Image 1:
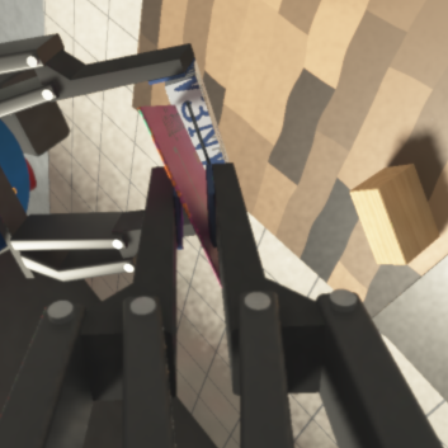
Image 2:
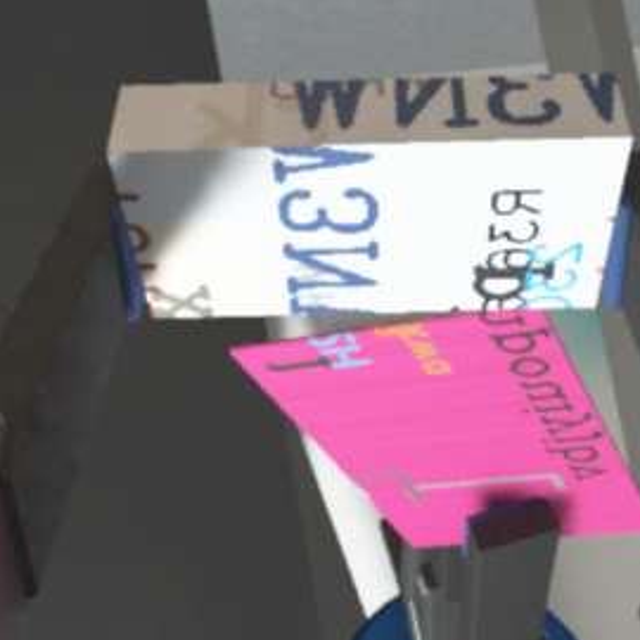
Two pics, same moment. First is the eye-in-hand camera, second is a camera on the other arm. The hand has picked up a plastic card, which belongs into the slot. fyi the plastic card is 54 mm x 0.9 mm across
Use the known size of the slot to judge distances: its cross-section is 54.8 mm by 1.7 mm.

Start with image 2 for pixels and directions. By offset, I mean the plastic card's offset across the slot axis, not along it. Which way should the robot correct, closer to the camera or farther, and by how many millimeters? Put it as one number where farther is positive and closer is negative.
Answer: +2.0 mm
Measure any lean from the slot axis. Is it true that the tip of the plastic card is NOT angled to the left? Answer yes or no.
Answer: no
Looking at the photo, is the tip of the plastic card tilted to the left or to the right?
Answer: To the left.
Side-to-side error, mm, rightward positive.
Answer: 2.7 mm
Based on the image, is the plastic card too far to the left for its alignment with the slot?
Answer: No
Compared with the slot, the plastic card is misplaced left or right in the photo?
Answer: Right
